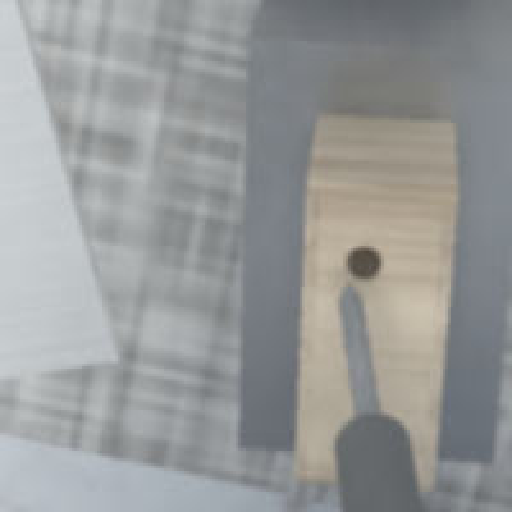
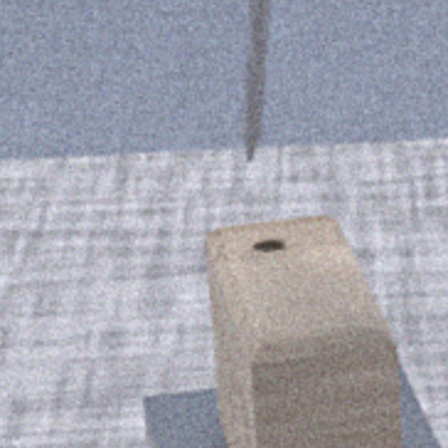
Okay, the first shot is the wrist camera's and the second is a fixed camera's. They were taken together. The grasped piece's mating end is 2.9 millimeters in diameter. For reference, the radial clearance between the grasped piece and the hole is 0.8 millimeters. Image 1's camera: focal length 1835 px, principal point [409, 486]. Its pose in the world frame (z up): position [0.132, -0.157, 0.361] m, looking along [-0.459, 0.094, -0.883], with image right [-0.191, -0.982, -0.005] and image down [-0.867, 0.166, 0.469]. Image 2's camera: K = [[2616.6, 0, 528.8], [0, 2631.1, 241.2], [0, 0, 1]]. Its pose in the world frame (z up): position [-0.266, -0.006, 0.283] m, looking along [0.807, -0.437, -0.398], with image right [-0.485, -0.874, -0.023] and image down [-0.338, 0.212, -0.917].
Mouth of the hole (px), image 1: [363, 264]
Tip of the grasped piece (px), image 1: [347, 284]
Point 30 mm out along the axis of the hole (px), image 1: [356, 358]
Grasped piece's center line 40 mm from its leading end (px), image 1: [375, 462]
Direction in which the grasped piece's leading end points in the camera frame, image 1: [-0.10, -0.56, 0.82]
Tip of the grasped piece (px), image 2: [249, 162]
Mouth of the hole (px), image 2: [269, 244]
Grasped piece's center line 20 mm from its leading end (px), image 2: [258, 29]
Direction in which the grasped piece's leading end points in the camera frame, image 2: [-0.11, 0.88, 0.46]
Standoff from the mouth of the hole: 11.9 mm
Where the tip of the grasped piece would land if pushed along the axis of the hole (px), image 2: [254, 241]
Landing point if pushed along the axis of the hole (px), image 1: [351, 250]

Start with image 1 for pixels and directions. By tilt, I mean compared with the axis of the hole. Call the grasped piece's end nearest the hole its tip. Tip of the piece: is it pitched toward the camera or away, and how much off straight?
Toward, 5.7°

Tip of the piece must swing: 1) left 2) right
2

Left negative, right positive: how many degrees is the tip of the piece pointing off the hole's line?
-6.6°

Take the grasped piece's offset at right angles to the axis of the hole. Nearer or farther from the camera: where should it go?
farther

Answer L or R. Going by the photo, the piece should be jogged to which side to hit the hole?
R

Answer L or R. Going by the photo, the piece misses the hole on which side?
L

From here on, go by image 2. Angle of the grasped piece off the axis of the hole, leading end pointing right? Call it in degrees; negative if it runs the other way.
-7.2
